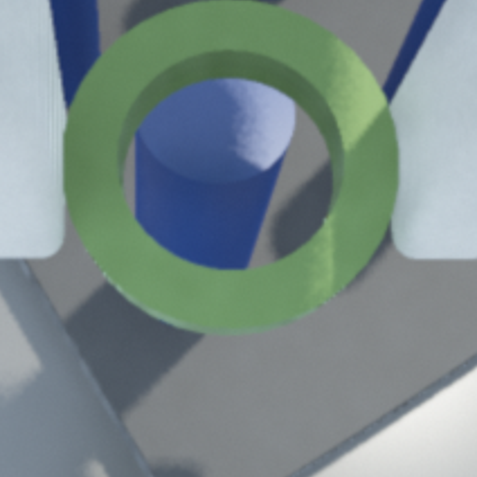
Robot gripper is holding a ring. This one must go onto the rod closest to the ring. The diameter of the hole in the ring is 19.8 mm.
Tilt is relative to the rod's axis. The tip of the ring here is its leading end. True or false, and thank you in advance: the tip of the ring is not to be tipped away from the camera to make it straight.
True
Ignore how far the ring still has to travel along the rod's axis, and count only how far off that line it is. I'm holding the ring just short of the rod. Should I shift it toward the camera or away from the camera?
I should shift it away from the camera.
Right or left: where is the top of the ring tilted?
left
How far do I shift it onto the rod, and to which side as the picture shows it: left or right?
2.6 mm to the left
